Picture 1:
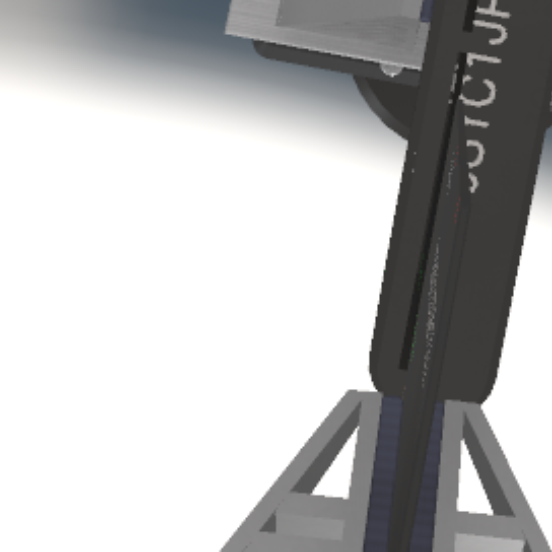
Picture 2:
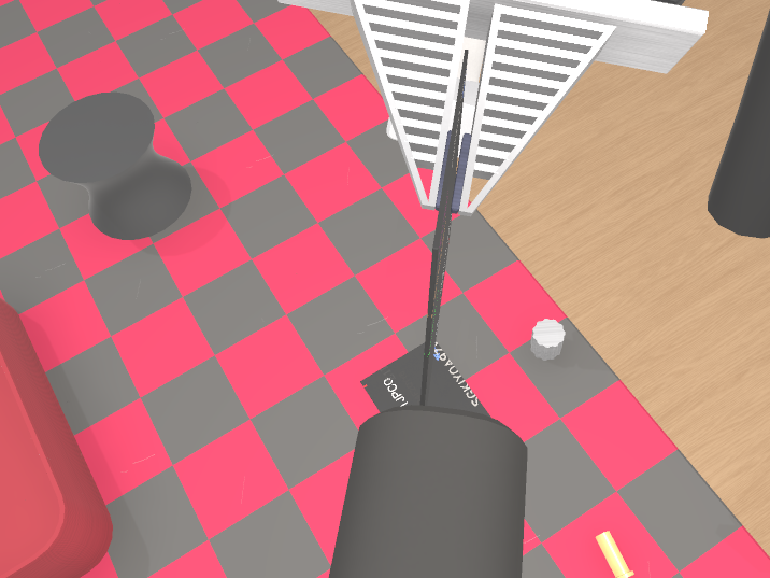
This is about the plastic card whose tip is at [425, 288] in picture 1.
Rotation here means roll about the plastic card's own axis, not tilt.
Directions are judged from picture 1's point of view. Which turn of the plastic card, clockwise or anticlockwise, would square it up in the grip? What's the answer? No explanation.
Anticlockwise
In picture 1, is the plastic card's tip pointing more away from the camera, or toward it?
Away
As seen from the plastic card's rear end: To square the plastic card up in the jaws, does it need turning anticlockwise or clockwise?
Anticlockwise
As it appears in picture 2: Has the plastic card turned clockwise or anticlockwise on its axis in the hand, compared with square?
Anticlockwise
